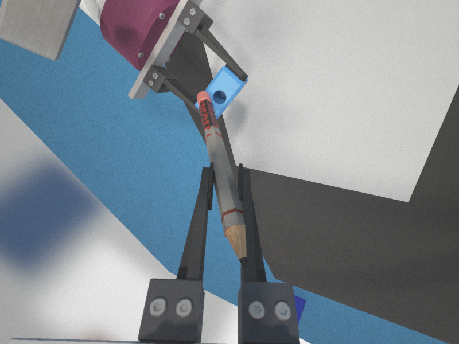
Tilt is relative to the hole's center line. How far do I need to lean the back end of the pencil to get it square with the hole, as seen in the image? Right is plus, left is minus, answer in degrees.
-19°

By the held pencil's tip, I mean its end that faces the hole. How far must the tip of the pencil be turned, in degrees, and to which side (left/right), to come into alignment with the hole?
19 degrees, right

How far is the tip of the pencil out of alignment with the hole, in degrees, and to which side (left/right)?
19 degrees, left

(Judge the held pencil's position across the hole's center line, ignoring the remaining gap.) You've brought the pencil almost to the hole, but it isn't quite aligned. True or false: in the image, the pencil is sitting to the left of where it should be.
True

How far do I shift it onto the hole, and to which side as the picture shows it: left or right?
12.1 mm to the right

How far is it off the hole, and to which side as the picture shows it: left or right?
12.1 mm to the left

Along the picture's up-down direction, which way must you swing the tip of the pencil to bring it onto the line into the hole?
Downward

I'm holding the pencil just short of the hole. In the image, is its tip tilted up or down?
Up

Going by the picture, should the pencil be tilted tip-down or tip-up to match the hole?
tip-down
